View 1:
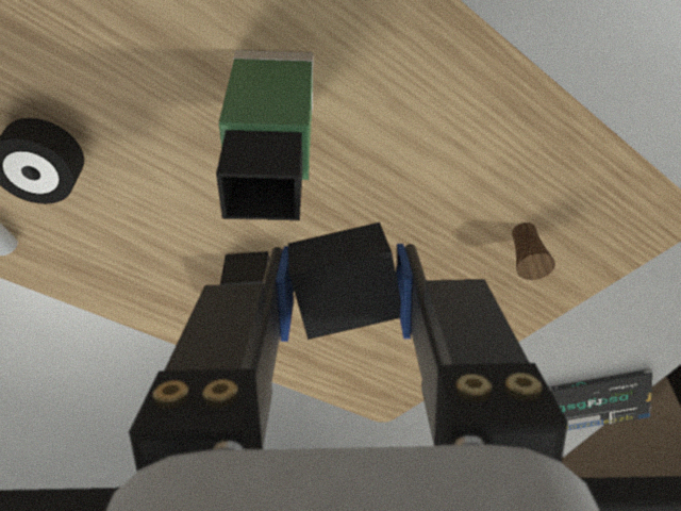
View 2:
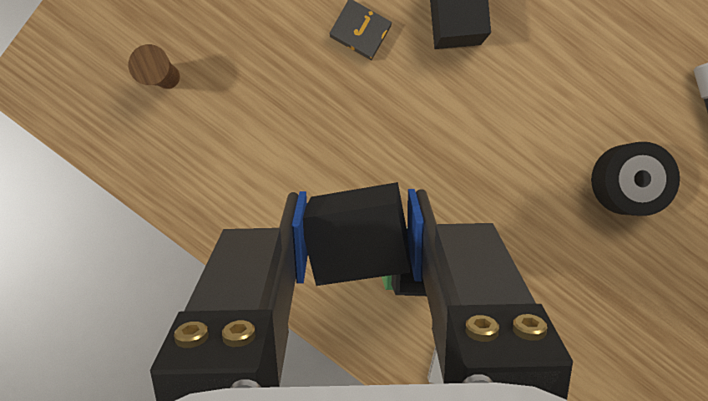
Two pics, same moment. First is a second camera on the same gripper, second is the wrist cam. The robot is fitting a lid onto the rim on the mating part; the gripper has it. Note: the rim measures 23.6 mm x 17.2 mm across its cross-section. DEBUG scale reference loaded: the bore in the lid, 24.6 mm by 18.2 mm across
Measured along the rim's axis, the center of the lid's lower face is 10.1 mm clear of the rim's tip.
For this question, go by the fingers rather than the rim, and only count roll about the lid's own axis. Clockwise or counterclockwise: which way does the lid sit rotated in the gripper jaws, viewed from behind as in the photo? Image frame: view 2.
Counterclockwise
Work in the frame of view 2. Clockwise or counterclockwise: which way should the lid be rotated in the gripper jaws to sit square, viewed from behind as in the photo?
Clockwise
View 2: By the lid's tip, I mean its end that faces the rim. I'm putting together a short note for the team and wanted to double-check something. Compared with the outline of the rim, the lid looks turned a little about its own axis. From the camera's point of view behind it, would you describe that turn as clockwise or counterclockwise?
Counterclockwise
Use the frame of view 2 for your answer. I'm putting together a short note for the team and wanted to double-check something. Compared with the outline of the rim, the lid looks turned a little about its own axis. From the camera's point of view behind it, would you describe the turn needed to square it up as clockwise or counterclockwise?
Clockwise
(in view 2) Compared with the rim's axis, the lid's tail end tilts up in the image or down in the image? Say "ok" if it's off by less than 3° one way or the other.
Down
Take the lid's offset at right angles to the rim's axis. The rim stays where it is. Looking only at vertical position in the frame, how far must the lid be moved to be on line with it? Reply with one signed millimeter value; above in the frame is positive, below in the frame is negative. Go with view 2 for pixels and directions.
-17.2 mm
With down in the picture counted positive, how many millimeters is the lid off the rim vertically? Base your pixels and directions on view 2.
-17.2 mm
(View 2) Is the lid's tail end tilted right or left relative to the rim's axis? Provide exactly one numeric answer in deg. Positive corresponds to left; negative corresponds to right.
5
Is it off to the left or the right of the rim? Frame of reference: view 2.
left
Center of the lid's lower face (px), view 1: (340, 263)
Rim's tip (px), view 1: (259, 198)
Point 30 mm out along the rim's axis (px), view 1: (249, 273)
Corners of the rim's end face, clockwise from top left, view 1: (215, 173), (299, 175), (300, 220), (221, 218)
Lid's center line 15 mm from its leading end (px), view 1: (346, 288)
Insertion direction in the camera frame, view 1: [-0.01, -0.71, 0.70]
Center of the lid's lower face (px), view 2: (360, 220)
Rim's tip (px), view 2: (431, 270)
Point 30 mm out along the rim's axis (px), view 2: (445, 285)
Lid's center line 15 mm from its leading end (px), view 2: (356, 239)
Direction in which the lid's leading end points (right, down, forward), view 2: [0.10, -0.32, 0.94]
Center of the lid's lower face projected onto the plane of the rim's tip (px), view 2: (360, 219)
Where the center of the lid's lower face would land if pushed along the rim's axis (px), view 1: (340, 240)
